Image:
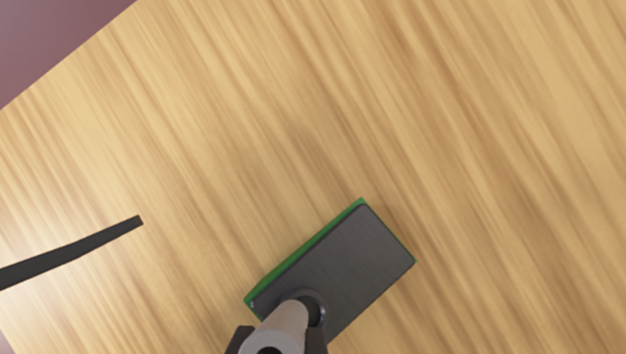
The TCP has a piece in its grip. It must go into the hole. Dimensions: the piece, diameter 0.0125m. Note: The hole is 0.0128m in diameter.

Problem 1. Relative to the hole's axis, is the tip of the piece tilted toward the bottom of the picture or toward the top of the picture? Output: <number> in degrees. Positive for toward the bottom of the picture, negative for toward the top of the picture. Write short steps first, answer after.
Tip at [291, 316]
50 mm back along its center line: [285, 330]
If it were straight, that would be at [301, 342]
The difference has a component of 11.8 px toward the top of the picture
At about 3.49 px/mm, that's 11.8 / 3.49 = 3.4 mm
Its back end leans asin(3.4 / 50) = 4° that way, so its tip points toward the bottom of the picture
Final answer: 4

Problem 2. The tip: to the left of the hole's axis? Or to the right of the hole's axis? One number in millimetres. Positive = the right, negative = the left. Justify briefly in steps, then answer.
Tip at [291, 316], hole at [305, 315]
Gap along the axis ≈ 2.6 mm
Pushed straight in, it lands at [291, 315]
Its miss has a component of 13.8 px to the left
Scale that way ≈ 2.59 px/mm
Offset = 13.8 / 2.59 = 5.3 mm
Final answer: -5.3

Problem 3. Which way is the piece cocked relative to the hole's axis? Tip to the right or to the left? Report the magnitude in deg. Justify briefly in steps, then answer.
Tip at [291, 316]
50 mm back along its center line: [285, 330]
If it were straight, that would be at [301, 342]
The difference has a component of 16.2 px to the left
At about 3.4 px/mm, that's 16.2 / 3.4 = 4.8 mm
Its back end leans asin(4.8 / 50) = 6° that way, so its tip points to the right
Final answer: Right, 6°

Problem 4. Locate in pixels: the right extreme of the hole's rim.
[321, 315]

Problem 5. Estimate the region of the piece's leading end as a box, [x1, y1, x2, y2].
[275, 299, 308, 333]

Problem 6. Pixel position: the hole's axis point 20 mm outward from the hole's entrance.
[309, 323]

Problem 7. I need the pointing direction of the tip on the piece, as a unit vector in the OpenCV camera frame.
[0.03, 0.17, 0.99]

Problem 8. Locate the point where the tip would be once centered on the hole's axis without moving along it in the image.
[305, 316]
